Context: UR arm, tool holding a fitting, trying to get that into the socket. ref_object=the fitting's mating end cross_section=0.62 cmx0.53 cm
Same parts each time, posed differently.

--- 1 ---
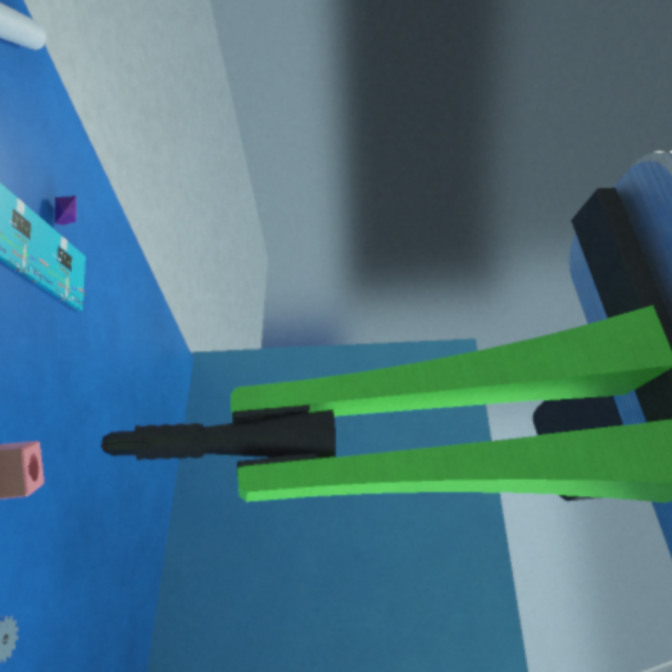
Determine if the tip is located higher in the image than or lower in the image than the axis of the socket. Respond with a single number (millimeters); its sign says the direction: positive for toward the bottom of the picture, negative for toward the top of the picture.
-3.5
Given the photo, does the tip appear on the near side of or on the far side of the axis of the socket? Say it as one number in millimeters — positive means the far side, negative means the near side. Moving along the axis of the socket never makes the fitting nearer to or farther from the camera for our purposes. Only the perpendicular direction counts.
+2.0
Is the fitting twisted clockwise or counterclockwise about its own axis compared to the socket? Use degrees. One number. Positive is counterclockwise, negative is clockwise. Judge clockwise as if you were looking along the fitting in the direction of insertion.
+1
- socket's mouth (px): x=34, y=467

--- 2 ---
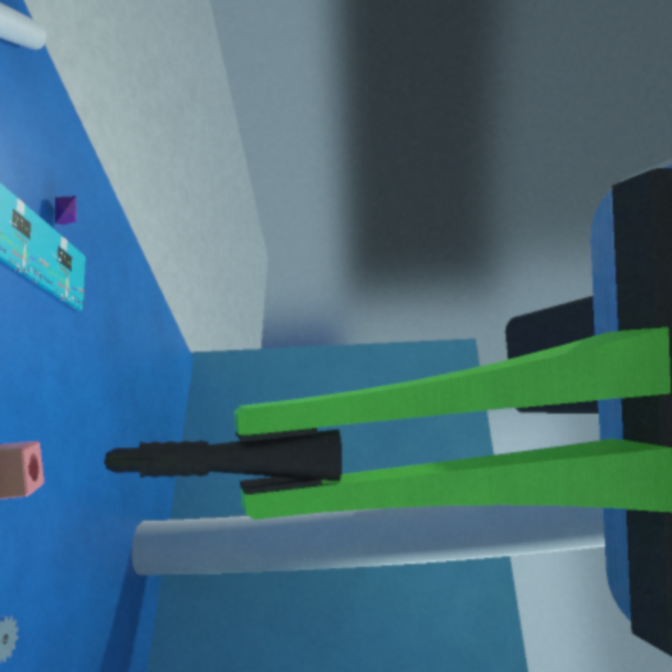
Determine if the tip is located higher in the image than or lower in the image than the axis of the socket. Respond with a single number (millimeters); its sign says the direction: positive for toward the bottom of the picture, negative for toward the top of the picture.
0.0
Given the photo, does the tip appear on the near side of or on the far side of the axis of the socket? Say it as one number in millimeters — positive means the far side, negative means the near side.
-0.2
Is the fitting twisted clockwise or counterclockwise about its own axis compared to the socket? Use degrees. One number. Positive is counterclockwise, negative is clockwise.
-1
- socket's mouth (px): x=34, y=467

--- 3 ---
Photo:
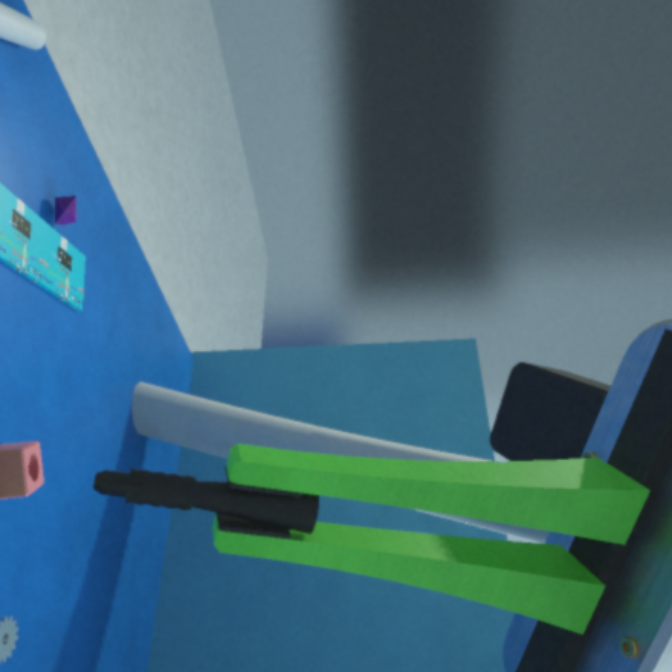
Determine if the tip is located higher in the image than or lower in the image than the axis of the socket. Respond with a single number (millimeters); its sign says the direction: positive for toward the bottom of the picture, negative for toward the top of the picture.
+4.0
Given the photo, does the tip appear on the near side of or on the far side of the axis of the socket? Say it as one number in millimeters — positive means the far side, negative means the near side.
+2.7
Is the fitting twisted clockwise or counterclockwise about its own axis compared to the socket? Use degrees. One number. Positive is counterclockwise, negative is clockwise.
-6
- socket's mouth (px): x=34, y=467
